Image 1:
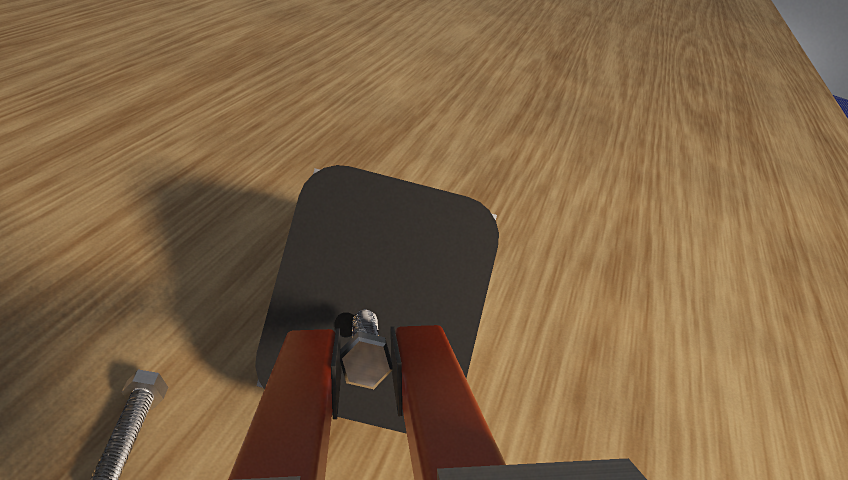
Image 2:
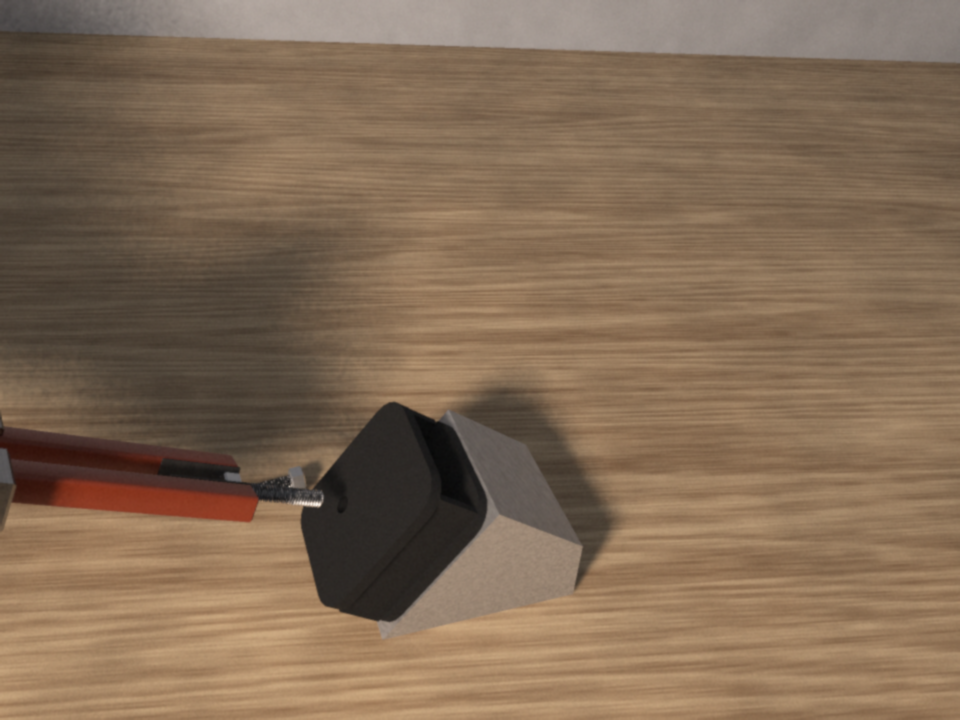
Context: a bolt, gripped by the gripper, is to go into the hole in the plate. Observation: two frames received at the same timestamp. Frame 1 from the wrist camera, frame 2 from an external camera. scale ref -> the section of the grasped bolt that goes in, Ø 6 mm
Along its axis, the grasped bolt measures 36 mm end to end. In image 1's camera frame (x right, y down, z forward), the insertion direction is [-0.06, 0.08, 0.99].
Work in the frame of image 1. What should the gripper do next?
Swing the bolt's tail end 12° toward the top of the picture, pivoting on its tip. Move the bolt 5.1 mm left and 1.3 mm toward the bottom of the picture. Then slide it straight in.
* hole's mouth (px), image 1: [345, 324]
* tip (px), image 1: [364, 321]
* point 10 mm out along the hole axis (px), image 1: [344, 326]
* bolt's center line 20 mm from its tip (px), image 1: [365, 342]
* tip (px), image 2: [319, 498]
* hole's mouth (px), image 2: [342, 504]
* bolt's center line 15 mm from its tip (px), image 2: [279, 494]
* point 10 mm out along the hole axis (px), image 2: [319, 496]
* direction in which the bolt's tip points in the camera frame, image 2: [0.79, 0.18, 0.59]
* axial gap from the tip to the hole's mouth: 12.9 mm
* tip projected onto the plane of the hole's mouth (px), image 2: [349, 508]
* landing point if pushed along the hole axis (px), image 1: [365, 319]
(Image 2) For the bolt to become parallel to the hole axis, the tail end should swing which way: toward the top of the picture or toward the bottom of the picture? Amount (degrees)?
11° up
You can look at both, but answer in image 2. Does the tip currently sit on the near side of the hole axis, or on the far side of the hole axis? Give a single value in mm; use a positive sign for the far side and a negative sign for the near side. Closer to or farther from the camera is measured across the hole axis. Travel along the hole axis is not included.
-5.2
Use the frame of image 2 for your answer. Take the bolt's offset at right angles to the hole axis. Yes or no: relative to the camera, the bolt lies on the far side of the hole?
No
